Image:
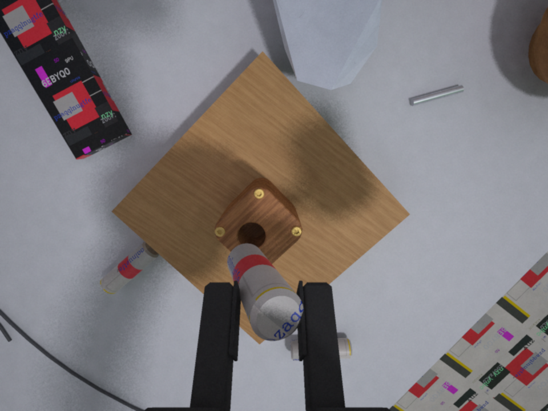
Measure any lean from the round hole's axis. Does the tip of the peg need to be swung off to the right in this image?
Yes.
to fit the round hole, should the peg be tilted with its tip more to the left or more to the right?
right
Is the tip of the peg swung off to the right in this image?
No.
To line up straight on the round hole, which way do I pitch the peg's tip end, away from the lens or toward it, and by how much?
Toward the lens, 7°
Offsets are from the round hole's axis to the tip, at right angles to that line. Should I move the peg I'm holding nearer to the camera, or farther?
I should move it farther.
